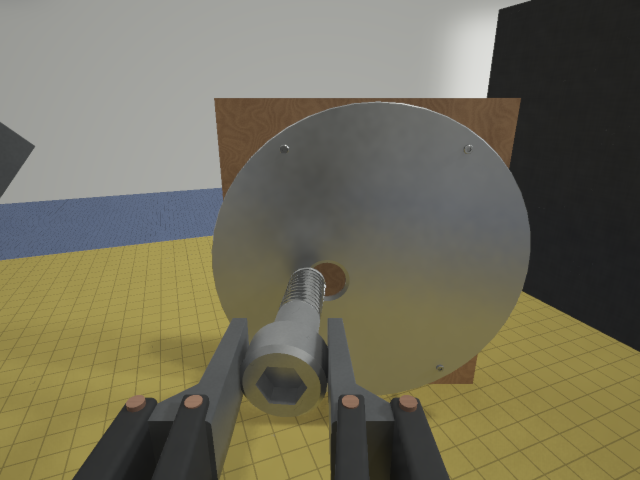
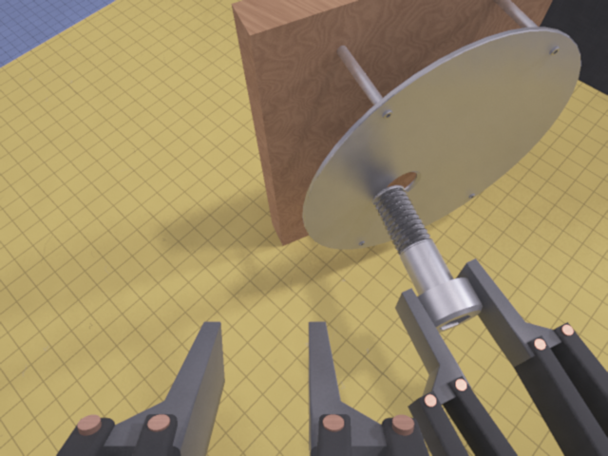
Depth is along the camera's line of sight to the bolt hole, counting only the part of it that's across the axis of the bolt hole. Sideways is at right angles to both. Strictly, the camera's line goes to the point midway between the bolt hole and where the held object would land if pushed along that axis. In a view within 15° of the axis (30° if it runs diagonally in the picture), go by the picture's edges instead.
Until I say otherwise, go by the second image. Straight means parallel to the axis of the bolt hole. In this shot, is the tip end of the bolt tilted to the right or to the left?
It's tilted to the right.
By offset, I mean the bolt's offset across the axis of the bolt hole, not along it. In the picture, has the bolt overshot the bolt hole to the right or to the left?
It has overshot to the left.
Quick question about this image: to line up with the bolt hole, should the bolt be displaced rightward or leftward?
It should be displaced rightward.
